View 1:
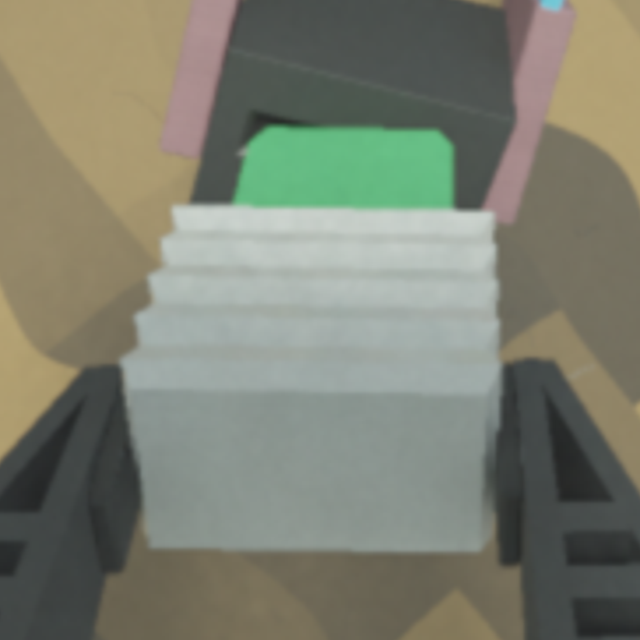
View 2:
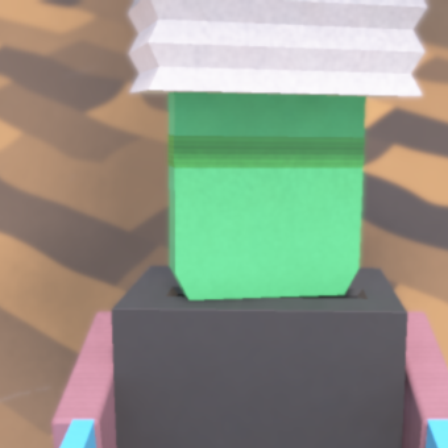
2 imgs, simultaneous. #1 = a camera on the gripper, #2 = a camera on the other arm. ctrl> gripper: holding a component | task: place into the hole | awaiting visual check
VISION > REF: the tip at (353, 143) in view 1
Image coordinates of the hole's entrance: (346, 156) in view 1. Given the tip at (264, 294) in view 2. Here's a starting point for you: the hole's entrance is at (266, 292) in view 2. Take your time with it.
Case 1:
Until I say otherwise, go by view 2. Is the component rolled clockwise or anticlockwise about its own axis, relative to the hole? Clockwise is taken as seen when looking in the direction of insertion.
anticlockwise
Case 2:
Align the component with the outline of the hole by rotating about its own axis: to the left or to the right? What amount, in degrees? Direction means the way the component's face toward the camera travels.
left, 15.7 degrees
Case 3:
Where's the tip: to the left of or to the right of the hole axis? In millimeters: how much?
left, 0.4 mm
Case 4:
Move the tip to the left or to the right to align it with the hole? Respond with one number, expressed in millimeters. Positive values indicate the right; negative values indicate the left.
0.4
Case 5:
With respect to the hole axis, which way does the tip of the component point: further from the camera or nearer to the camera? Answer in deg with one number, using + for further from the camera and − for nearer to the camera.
0.0
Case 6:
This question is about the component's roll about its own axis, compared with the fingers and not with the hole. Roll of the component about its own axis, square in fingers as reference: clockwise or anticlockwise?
clockwise
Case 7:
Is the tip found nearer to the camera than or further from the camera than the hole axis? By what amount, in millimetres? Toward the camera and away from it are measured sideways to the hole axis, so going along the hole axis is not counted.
nearer, 2.5 mm
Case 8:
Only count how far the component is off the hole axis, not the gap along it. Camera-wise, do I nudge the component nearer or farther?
farther
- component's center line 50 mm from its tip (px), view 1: (313, 464)
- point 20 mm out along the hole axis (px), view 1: (334, 260)
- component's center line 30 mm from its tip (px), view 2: (268, 72)
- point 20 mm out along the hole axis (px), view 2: (267, 150)
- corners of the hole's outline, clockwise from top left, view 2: (177, 287), (357, 289), (360, 297), (173, 295)
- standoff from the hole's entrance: 0.3 mm
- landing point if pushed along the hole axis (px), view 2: (264, 295)
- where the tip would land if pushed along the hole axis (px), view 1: (353, 142)
